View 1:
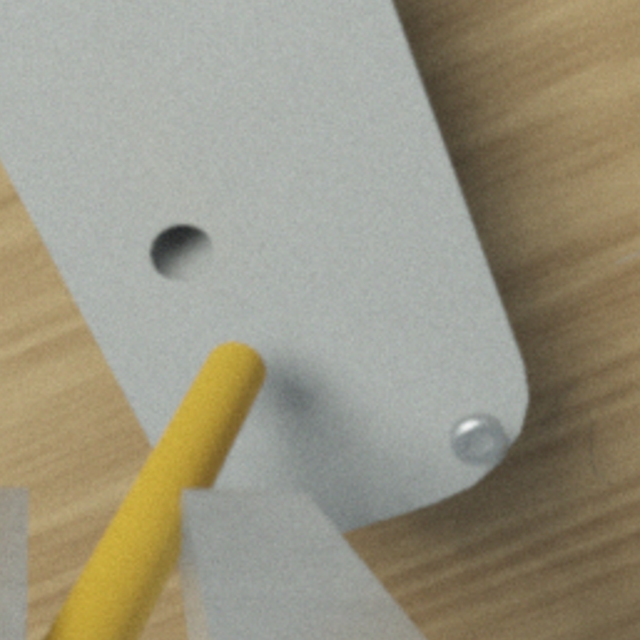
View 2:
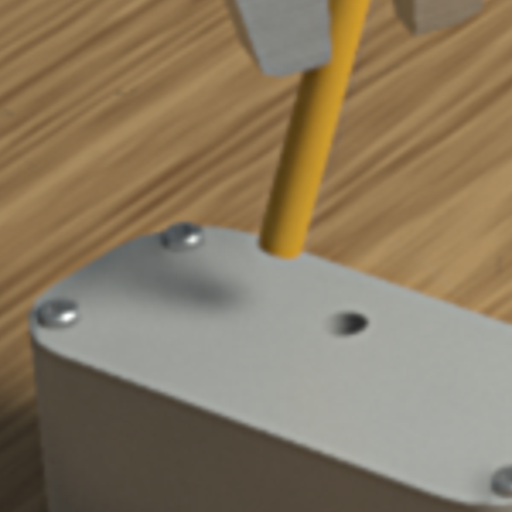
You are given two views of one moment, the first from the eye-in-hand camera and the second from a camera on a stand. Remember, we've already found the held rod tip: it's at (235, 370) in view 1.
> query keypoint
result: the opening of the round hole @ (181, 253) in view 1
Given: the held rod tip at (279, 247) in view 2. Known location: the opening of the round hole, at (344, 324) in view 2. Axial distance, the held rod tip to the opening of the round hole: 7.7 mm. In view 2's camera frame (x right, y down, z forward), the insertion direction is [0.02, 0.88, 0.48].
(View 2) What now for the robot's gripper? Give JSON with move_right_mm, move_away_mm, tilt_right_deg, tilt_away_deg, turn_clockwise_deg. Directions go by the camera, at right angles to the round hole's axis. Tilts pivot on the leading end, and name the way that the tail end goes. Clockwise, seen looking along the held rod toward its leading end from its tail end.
{"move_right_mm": 6.2, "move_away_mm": -4.1, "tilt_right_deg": -17, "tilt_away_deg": 0, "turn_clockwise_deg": 0}
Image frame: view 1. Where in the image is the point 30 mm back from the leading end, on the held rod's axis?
(130, 567)
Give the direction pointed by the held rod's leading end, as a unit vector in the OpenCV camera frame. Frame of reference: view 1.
[0.34, -0.44, 0.83]
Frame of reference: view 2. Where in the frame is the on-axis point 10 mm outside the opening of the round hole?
(337, 242)
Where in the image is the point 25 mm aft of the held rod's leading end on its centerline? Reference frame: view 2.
(334, 43)
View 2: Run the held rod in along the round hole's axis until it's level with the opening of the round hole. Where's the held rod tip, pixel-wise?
(284, 309)
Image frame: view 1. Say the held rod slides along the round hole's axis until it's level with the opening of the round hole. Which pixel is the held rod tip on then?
(230, 320)
